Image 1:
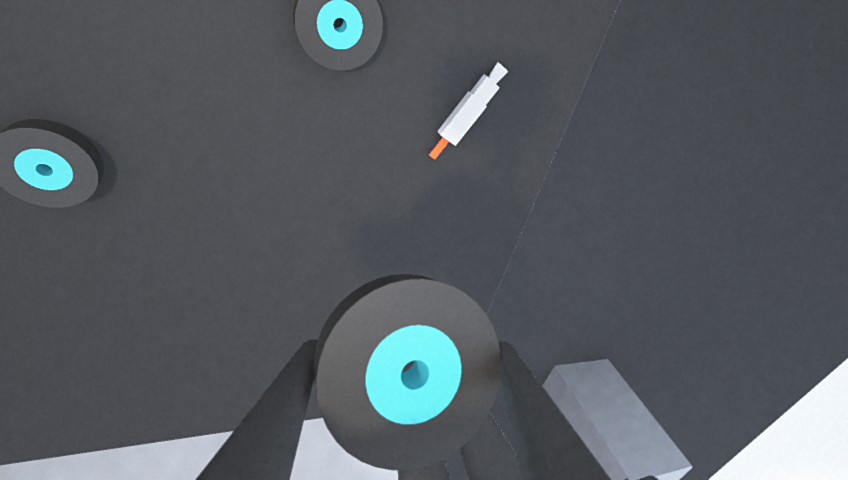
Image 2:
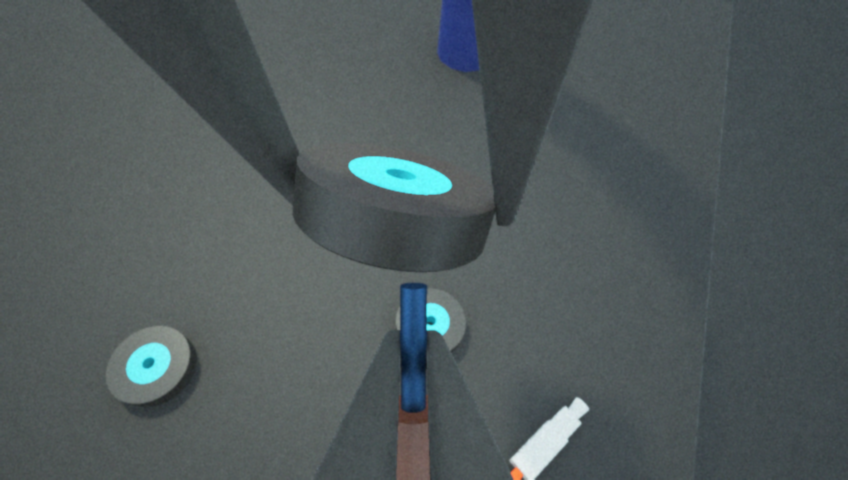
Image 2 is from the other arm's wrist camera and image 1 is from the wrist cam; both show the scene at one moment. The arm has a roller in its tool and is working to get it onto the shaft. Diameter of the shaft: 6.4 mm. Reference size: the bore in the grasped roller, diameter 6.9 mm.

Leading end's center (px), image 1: [401, 359]
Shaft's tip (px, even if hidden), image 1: [420, 350]
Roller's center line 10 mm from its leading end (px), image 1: [412, 371]
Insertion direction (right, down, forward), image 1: [-0.04, 0.19, 0.98]
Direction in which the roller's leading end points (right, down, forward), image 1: [-0.31, -0.03, 0.95]
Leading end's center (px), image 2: [391, 223]
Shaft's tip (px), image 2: [413, 285]
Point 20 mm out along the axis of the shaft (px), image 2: [413, 200]
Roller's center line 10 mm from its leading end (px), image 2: [399, 182]
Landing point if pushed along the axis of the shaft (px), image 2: [391, 285]
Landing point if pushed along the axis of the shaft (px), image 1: [402, 354]
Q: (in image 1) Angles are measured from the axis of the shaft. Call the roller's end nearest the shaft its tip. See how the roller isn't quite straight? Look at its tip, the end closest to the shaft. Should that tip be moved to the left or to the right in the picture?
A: Right
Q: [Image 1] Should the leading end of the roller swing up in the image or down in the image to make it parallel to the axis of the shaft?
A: Down
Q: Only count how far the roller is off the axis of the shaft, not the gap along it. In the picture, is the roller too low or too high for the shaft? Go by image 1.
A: It's too low in the picture.
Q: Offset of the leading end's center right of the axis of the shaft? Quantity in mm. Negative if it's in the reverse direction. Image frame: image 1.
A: -5.1
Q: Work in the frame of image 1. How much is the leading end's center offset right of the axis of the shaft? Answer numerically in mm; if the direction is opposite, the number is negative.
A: -5.1
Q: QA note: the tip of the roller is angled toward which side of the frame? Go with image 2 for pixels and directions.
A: Left
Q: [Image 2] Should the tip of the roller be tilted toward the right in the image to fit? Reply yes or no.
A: yes
